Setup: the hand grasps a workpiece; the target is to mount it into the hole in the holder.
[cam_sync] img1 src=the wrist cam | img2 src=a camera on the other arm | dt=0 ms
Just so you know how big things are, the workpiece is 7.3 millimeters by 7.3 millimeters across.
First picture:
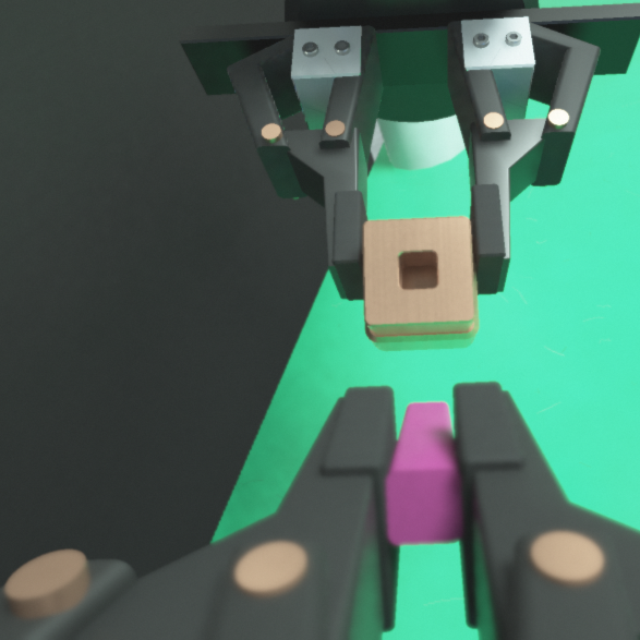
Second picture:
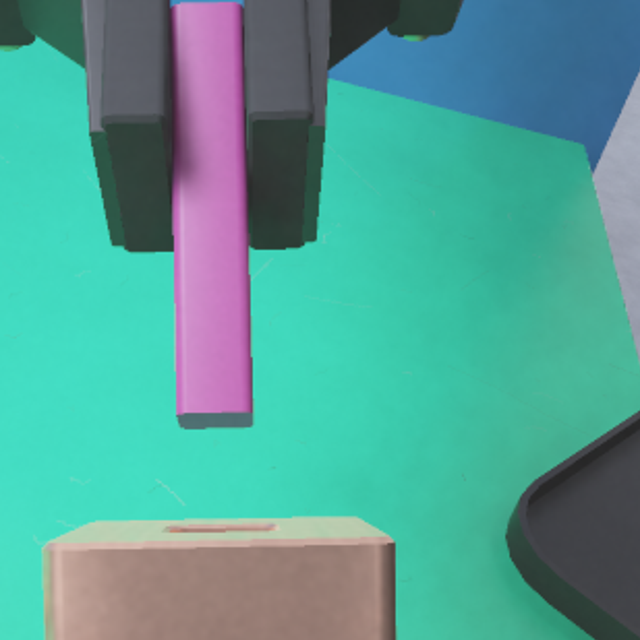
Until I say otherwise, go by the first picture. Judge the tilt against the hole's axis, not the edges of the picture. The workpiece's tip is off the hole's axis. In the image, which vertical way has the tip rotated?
Up

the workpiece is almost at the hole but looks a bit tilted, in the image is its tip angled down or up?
its tip is angled up.

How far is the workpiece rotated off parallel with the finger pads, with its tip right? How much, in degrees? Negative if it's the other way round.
0

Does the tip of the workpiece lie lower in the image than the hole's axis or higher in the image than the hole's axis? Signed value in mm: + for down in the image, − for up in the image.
+29

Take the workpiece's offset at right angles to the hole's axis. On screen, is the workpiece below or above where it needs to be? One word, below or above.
below

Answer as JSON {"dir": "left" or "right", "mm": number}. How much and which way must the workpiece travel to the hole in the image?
{"dir": "left", "mm": 2}

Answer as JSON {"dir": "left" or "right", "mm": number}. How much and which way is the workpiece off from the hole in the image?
{"dir": "right", "mm": 2}
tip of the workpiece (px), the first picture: x=428, y=423
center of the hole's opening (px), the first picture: x=417, y=269
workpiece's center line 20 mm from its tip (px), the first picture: x=426, y=452
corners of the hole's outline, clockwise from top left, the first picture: x=398, y=252, x=436, y=250, x=438, y=287, x=399, y=289
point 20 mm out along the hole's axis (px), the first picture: x=413, y=238
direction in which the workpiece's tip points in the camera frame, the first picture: [0.02, 0.01, 1.00]
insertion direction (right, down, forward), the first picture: [0.03, 0.20, 0.98]
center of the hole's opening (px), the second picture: x=221, y=528
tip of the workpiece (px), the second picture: x=215, y=420
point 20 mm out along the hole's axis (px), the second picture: x=215, y=238
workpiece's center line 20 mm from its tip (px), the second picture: x=211, y=223
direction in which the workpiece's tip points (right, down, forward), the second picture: [0.02, 0.99, -0.13]
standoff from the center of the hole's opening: 8 mm
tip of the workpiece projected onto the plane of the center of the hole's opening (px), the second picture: x=217, y=507
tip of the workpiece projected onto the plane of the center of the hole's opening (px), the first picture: x=429, y=422

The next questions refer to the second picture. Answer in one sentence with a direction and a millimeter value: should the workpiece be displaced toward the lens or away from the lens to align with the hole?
It should be displaced 29 mm toward the lens.

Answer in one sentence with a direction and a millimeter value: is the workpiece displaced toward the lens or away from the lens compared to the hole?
It is displaced 29 mm away from the lens.
